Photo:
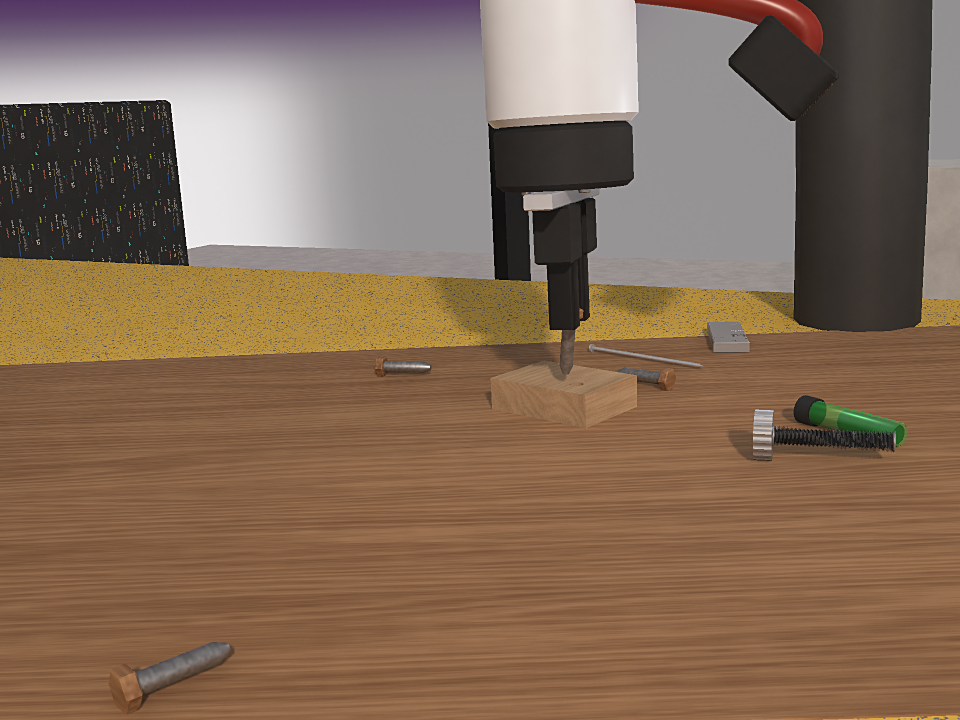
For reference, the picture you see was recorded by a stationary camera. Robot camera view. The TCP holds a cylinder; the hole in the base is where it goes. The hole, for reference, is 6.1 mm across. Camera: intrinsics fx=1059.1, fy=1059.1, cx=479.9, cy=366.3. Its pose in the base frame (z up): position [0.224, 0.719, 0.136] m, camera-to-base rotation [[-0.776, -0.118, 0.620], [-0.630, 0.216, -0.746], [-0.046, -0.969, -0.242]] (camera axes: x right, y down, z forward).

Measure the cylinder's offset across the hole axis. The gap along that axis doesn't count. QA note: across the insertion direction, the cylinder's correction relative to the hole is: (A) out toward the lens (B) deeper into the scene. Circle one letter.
B
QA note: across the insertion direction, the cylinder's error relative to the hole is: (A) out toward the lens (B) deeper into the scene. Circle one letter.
A
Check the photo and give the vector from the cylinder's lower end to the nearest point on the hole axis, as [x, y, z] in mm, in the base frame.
[-2.2, -4.9, 0.0]
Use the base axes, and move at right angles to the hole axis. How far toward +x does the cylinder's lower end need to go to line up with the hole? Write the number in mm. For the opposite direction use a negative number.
-2.2
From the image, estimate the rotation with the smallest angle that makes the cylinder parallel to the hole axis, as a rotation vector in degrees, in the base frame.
[-2, 5, 0]
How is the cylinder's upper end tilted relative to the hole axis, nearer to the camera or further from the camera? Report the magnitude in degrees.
2° nearer
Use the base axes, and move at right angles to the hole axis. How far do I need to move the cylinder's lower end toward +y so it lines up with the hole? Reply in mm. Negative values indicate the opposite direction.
-4.9
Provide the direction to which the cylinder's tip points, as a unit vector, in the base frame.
[0.09, 0.03, -1.00]
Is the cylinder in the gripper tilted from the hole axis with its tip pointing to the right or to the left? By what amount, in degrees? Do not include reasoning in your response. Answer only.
5° left
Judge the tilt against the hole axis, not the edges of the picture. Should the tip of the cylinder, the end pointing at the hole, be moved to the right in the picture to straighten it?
Yes
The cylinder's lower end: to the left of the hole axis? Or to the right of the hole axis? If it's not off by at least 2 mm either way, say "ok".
Left
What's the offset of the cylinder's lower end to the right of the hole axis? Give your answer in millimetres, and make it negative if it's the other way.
-4.6
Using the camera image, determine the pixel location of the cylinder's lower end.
(565,373)
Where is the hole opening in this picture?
(576,384)
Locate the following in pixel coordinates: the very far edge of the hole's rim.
(576,382)
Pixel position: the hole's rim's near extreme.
(576,386)
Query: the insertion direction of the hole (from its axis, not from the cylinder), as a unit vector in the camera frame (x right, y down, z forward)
[0.05, 0.97, 0.24]
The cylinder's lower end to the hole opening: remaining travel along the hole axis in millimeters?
5.6 mm
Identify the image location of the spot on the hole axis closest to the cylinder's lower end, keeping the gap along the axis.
(576,371)
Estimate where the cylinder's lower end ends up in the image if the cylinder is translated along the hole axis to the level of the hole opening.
(566,386)
